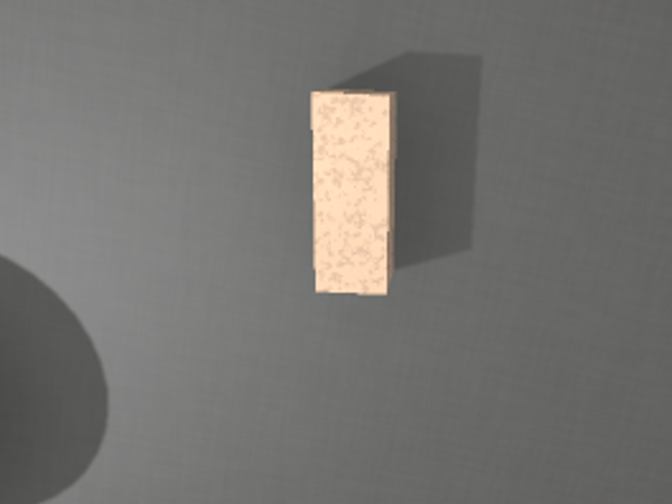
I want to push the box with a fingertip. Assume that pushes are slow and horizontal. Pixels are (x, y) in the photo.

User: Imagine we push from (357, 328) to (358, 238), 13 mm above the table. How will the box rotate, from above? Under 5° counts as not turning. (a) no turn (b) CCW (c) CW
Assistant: a
